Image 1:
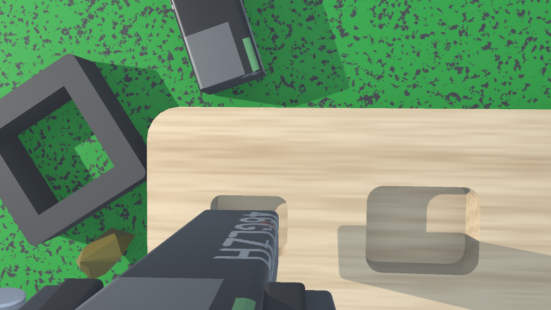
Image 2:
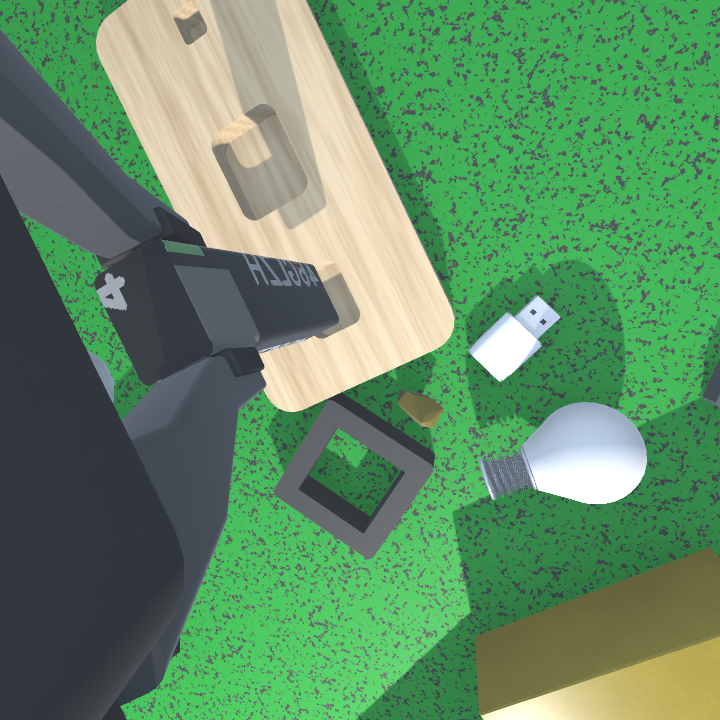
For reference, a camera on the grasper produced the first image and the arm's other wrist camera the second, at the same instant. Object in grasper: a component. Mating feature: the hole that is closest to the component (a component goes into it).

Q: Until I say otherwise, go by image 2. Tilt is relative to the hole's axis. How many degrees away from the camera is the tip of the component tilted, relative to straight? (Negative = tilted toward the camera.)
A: -2.0°
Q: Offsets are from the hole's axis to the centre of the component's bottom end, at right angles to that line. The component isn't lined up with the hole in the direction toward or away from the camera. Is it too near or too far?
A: Too far
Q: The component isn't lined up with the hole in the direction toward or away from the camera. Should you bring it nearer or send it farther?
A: Nearer
